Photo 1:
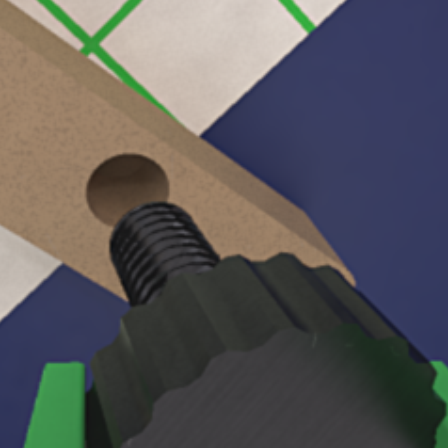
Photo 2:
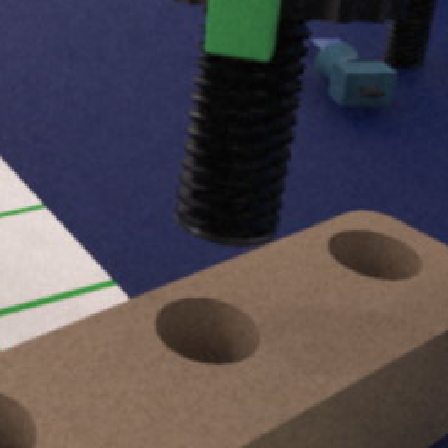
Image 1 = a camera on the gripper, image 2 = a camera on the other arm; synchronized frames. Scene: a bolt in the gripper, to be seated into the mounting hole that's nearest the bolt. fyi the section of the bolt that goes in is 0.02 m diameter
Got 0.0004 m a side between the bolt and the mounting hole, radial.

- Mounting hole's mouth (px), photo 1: (127, 192)
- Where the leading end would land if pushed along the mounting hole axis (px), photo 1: (139, 193)
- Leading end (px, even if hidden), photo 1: (151, 240)
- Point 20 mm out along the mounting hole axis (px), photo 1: (137, 233)
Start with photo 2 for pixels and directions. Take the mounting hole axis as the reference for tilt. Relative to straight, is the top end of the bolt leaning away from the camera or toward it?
It leans 8 degrees away from the camera.
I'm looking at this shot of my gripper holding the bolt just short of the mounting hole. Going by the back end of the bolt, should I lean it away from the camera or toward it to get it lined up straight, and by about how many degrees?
Toward the camera, 8°
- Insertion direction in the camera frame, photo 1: [-0.08, -0.37, 0.92]
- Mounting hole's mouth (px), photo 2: (207, 329)
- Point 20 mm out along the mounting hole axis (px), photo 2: (218, 242)
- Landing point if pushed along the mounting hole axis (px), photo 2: (212, 321)
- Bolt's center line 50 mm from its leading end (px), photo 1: (250, 418)
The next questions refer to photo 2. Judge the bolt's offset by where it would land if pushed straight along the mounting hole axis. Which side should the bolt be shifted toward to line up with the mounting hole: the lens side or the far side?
the lens side
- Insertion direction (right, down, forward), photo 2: [-0.04, 0.92, 0.38]
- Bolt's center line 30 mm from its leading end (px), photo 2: (248, 73)
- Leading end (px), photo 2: (224, 226)
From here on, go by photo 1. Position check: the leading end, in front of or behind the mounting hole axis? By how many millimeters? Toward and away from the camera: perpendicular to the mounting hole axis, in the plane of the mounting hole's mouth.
Behind, 1.2 mm
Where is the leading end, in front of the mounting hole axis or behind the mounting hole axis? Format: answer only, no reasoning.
Behind
